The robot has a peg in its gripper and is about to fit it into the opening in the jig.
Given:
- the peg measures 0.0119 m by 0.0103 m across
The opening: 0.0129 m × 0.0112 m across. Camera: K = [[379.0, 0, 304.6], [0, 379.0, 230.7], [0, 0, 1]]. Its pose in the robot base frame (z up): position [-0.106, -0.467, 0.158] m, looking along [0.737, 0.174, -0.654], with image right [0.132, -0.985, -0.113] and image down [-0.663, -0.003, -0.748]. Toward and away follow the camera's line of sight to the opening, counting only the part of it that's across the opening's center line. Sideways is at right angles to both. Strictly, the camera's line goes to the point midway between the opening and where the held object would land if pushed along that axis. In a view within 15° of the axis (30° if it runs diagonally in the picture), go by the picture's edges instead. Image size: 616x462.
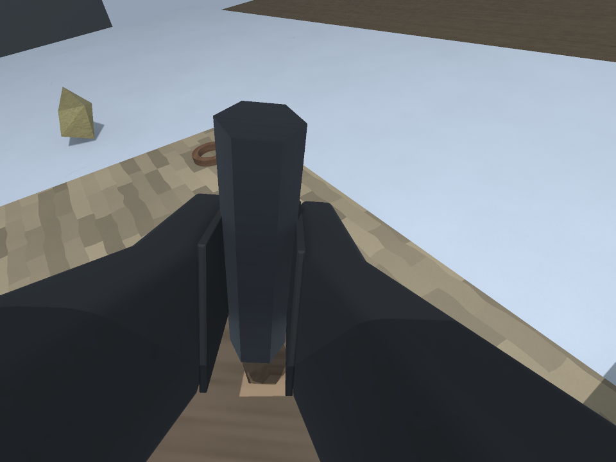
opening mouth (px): [266, 362]
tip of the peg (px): [257, 340]
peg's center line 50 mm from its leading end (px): [260, 128]
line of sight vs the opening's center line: 32°
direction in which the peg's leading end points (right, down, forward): [-0.09, 0.74, 0.67]
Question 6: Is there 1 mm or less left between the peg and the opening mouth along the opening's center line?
no
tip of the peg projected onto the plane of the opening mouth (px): [269, 373]
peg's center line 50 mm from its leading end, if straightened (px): [182, 125]
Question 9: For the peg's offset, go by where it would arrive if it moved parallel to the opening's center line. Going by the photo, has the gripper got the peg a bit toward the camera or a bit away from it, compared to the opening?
A bit toward the camera, 3 mm.
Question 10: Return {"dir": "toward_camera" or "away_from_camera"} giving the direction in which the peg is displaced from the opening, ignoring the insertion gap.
{"dir": "toward_camera"}
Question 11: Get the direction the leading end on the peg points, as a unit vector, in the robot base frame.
[-0.01, 0.20, -0.98]
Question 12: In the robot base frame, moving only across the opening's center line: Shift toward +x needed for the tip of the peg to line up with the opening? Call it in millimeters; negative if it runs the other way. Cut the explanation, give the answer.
3
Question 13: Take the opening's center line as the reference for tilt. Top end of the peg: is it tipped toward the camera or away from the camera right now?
toward
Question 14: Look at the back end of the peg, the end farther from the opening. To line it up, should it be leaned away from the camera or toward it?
Away
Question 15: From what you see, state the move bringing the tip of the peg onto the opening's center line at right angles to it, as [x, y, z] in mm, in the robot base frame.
[2.8, 1.2, 0.0]
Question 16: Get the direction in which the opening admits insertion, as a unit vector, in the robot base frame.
[0.00, 0.00, -1.00]
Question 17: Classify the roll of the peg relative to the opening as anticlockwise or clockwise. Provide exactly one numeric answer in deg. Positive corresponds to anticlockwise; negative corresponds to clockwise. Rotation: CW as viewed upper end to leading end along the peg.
8
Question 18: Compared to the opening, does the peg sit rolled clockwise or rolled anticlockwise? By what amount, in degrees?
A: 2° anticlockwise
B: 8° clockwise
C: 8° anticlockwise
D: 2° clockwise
C
